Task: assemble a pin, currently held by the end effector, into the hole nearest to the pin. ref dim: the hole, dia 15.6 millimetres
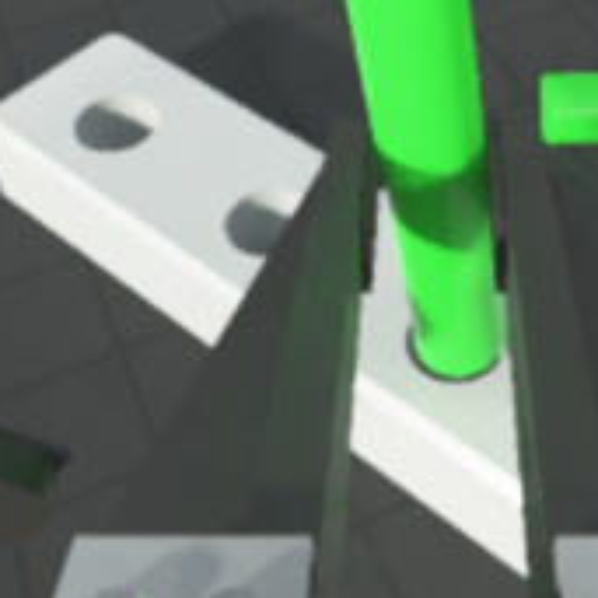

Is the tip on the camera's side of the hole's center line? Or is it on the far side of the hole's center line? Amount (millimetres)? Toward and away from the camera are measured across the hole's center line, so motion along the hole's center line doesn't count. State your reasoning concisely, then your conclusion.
Tip at [460, 336], hole at [454, 341]
Gap along the axis ≈ 4.2 mm
Pushed straight in, it lands at [460, 354]
Its miss has a component of 13.2 px towards the camera
Scale that way ≈ 5.38 px/mm
Offset = 13.2 / 5.38 = 2.5 mm
Answer: 2.5 mm to the camera's side

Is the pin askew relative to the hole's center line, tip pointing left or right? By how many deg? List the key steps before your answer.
Tip at [460, 336]
50 mm back along its center line: [427, 120]
If it were straight, that would be at [465, 89]
The difference has a component of 37.5 px left
At about 7.87 px/mm, that's 37.5 / 7.87 = 4.8 mm
Its back end leans asin(4.8 / 50) = 6° that way, so its tip points right
Answer: 6 degrees right

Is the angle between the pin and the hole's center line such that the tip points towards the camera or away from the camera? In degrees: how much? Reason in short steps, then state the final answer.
If it were straight, the pin would be seen about 38° from end-on
It's seen about 32° from end-on
Its back end leans 38 - 32 = 6° towards the camera, so its tip points away from the camera
Answer: 6 degrees away

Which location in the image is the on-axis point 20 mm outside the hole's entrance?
[456, 254]
